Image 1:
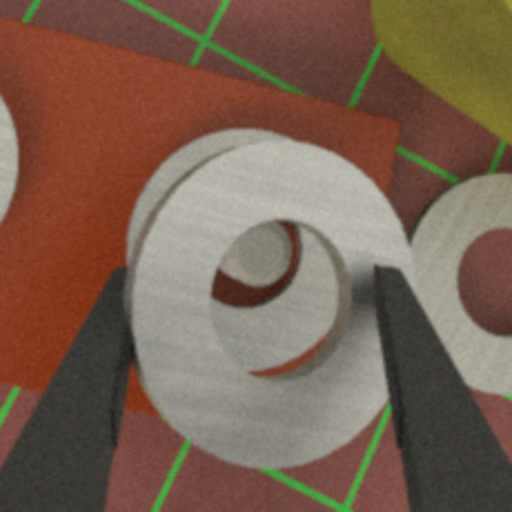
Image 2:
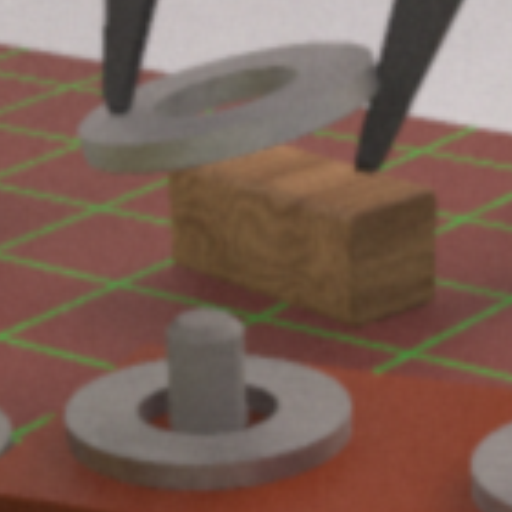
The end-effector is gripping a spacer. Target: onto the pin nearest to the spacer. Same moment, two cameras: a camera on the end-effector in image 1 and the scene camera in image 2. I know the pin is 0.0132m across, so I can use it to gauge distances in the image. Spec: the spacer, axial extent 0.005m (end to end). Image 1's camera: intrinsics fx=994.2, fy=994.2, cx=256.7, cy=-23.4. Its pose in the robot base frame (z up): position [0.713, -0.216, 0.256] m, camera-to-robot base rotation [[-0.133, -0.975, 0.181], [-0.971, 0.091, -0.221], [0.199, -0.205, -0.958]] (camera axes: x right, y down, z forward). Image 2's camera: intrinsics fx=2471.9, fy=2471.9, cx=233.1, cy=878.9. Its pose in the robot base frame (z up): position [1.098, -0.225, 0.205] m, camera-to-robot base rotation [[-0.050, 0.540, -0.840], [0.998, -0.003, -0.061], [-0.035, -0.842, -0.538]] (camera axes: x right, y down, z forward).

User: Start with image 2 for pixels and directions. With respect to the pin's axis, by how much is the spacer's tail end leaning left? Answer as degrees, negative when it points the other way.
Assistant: 12
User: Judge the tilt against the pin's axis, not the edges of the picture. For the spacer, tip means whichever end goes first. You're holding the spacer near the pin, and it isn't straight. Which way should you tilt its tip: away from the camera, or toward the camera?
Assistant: away
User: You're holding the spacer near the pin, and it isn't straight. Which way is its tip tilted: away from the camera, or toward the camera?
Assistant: toward
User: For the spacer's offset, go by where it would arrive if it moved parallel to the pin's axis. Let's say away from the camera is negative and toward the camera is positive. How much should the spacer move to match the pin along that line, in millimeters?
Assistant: +3.9 mm
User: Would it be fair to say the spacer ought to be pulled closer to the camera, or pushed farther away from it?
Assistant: pulled
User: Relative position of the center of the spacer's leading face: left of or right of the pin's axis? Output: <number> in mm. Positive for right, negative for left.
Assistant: 5.9
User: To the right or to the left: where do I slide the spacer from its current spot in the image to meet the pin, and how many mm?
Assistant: To the left, 5.9 mm
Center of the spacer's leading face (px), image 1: (270, 296)
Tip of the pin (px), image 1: (260, 251)
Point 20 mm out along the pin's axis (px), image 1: (283, 258)
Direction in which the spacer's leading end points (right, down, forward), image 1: [-0.40, 0.20, 0.90]
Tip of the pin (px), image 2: (203, 318)
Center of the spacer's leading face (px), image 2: (231, 120)
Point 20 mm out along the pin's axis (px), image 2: (198, 201)
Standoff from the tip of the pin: 31.8 mm
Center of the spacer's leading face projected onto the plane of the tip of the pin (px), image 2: (238, 309)
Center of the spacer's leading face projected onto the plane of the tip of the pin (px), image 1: (235, 279)
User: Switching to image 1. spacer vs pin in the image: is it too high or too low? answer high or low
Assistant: low
